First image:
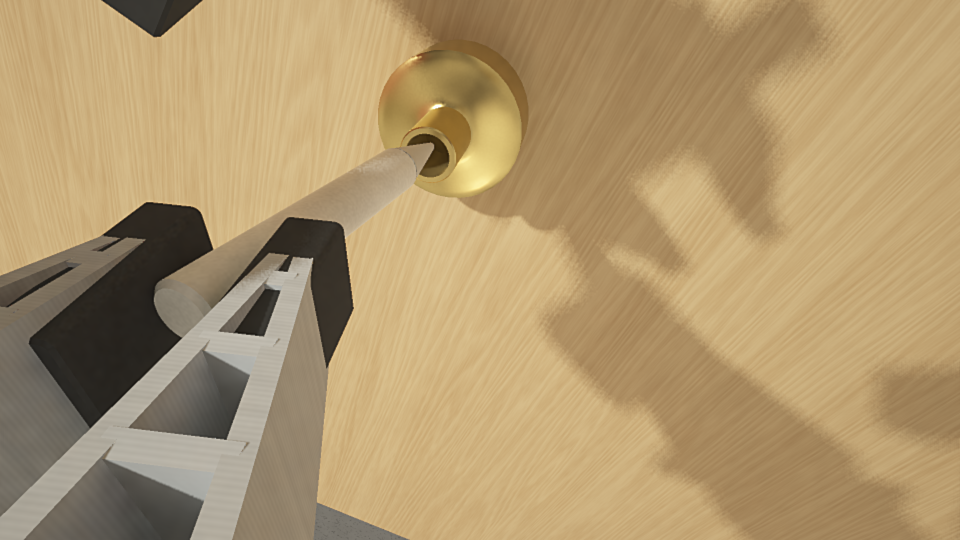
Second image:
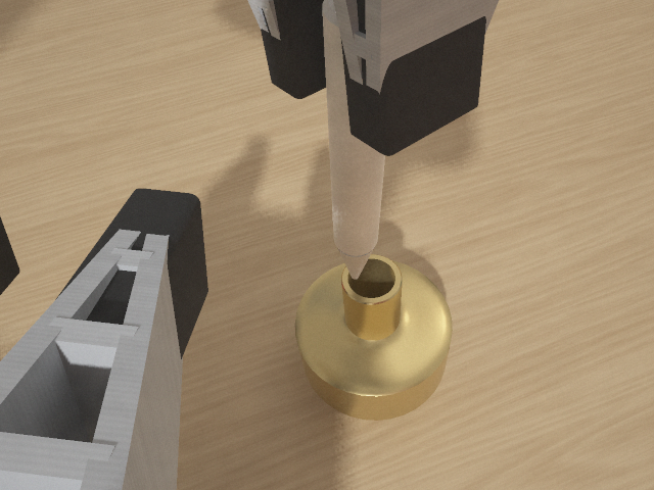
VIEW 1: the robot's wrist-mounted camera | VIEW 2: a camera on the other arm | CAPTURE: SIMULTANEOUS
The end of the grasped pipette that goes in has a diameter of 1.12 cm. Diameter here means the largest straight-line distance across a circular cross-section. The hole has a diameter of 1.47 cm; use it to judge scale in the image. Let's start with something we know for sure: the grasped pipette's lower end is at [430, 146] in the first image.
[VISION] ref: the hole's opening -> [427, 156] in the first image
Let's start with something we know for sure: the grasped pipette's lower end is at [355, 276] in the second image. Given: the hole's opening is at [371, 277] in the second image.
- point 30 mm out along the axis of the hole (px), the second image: [369, 213]
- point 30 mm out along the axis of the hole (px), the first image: [395, 195]
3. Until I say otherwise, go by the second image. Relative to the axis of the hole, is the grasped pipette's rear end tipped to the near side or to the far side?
near side
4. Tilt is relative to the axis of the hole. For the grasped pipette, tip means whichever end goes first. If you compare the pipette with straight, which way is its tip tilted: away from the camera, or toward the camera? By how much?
Away from the camera, 8 degrees
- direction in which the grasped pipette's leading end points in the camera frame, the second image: [0.04, 0.50, 0.86]
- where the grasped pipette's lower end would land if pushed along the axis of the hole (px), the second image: [355, 281]
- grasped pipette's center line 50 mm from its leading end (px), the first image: [340, 207]
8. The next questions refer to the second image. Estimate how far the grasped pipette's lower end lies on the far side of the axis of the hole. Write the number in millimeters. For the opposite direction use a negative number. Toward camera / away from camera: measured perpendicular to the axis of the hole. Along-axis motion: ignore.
-1.2
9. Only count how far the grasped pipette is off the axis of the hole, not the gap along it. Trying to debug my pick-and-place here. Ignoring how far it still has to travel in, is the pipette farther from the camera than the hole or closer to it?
Closer
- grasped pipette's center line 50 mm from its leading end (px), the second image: [357, 173]
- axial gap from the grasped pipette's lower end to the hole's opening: 3.2 mm
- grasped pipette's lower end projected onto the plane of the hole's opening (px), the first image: [433, 142]
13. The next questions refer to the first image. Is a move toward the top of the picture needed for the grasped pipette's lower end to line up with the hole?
no
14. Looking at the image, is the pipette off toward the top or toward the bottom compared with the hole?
It's off toward the top of the image.
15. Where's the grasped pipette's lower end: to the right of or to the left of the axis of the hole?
right
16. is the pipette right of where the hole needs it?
yes
